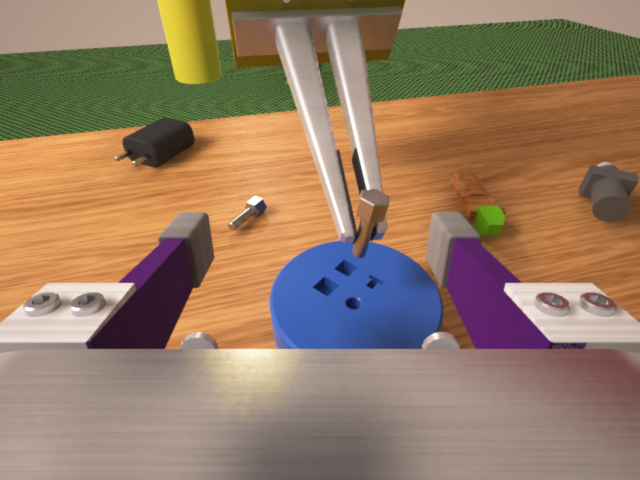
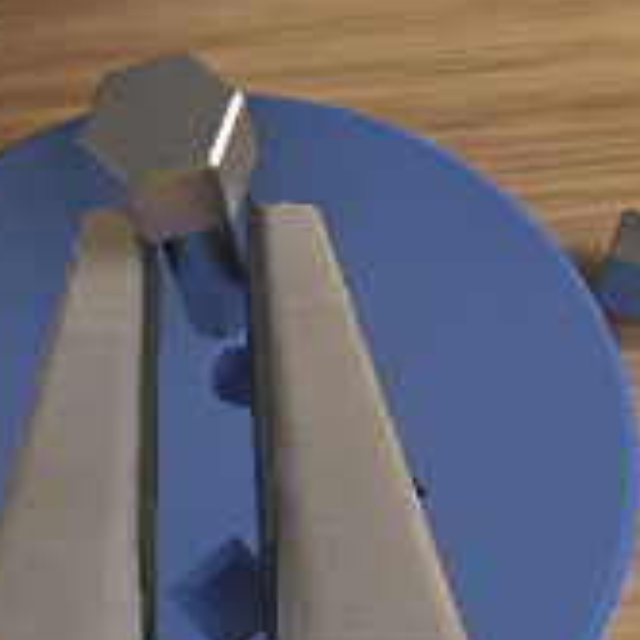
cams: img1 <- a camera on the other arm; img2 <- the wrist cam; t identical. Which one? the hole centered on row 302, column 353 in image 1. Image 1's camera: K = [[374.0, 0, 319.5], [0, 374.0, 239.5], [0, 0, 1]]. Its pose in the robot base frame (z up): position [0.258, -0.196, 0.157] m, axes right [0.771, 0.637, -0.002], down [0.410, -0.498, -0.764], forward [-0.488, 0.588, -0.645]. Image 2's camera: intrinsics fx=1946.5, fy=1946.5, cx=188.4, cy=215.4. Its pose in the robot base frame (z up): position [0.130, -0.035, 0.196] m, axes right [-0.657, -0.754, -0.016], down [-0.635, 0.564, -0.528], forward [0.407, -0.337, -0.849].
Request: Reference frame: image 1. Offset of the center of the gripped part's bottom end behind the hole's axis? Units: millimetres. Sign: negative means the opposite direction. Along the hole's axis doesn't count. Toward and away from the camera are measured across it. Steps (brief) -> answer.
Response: Image 1: lower end at (358, 254), hole at (353, 302)
Image 2: lower end at (221, 311), hole at (244, 373)
Let g be the gap along the axis, d the offset away from image 1's camera, and s the offset to the right in image 1
s ≈ 0.3 mm
In image 1 it looks 21.5 mm out along the axis: 0.65 g + 0.76 d = 21.5
In image 2 it looks 5.5 mm out along the axis: 0.46 g - 0.86 d + 0.24 s = 5.5
Solving: g = 24.9 mm, d = 7.0 mm
Answer: 7.0

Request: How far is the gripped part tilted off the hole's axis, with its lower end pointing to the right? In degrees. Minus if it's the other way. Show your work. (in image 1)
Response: Lower end at (358, 254)
30 mm back along its center line: (374, 198)
If it were straight, that would be at (363, 198)
The difference has a component of 11.3 px to the right
At about 2.55 px/mm, that's 11.3 / 2.55 = 4.4 mm
Its top leans asin(4.4 / 30) = 8° that way, so its lower end points to the left
Answer: -8

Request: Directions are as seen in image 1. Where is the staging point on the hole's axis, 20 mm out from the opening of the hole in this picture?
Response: (356, 273)

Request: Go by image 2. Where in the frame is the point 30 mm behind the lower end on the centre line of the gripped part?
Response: (160, 119)

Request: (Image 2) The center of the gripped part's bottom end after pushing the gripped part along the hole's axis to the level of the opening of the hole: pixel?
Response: (221, 432)

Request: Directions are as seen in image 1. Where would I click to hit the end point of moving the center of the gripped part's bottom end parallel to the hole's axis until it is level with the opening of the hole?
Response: (355, 292)
